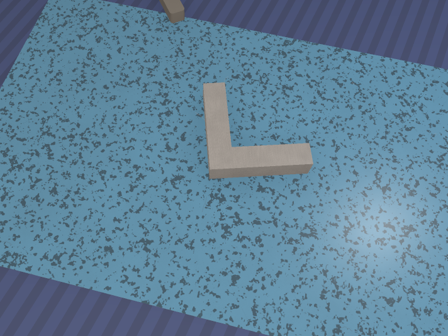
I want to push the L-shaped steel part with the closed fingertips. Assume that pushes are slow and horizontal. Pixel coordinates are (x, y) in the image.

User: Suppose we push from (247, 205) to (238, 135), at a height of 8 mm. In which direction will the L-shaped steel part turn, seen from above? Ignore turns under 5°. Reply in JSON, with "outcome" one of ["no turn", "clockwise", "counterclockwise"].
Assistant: {"outcome": "no turn"}
